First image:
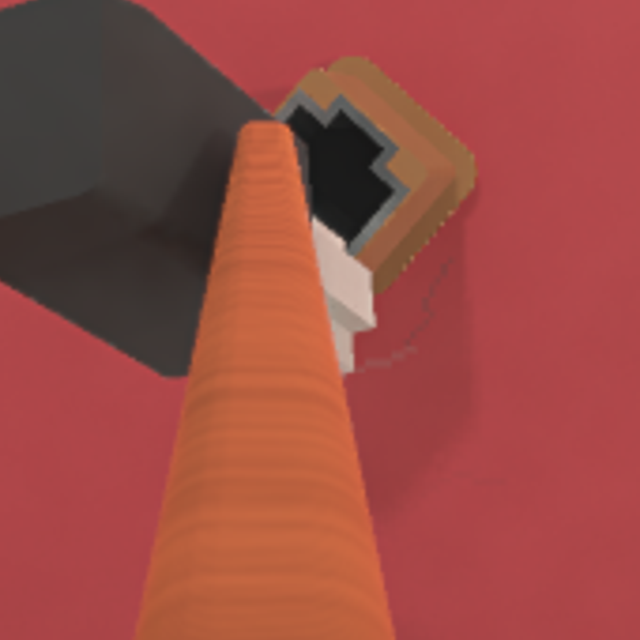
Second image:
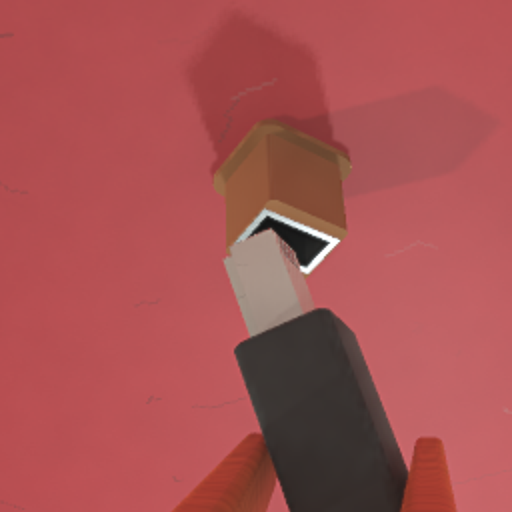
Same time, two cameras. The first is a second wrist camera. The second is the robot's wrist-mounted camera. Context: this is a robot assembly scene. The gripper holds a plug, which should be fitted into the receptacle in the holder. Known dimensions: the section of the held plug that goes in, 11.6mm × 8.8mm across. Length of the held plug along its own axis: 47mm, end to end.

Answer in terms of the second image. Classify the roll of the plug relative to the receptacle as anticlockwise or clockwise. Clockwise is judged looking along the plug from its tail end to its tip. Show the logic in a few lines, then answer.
Across its tip, its midline runs from x=235, y=260 to x=289, y=236
Matched to the receptacle, that would run from x=246, y=263 to x=279, y=233
So it's rolled about 36° clockwise
Answer: clockwise
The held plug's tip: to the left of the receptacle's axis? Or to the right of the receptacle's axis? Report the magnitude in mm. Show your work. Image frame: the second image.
Tip at x=262, y=248, receptacle at x=287, y=242
Gap along the axis ≈ 12.0 mm
Pushed straight in, it lands at x=260, y=193
Its miss has a component of 24.3 px to the left
Scale that way ≈ 6.37 px/mm
Offset = 24.3 / 6.37 = 3.8 mm
Answer: 3.8 mm left
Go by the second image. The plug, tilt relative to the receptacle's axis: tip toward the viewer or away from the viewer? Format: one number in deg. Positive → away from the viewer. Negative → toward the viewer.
-20
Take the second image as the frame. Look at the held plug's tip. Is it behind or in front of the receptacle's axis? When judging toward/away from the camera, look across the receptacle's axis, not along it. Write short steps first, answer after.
The second image: tip at x=262, y=248, receptacle at x=287, y=242
The first image: tip at x=316, y=314, receptacle at x=322, y=176
Let g be the gap along the axis, d the offset away from the second image's camera, and s the offset to the right in the second image
s ≈ -3.8 mm
In the second image it looks 0.7 mm out along the axis: 0.72 g + 0.7 d + 0.01 s = 0.7
In the first image it looks 11.7 mm across the axis (down is positive): -0.99 d - 0.17 s = 11.7
Solving: g = 11.9 mm, d = -11.2 mm
Answer: in front
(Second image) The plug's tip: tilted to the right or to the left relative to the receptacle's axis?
left
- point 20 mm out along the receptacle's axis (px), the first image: x=267, y=178
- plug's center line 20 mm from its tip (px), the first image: x=206, y=236
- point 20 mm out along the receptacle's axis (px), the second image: x=292, y=336
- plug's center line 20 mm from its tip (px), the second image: x=307, y=369
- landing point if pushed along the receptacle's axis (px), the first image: x=346, y=305
